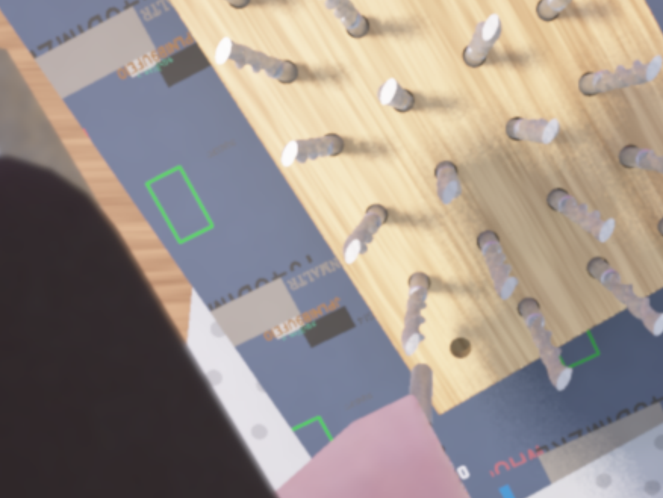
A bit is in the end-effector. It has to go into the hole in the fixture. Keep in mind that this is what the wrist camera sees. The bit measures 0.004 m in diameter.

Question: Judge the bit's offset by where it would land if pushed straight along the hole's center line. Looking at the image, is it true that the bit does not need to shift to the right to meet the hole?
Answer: No
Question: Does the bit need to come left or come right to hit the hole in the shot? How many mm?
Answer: Right, 8 mm
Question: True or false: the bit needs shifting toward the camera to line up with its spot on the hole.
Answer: False
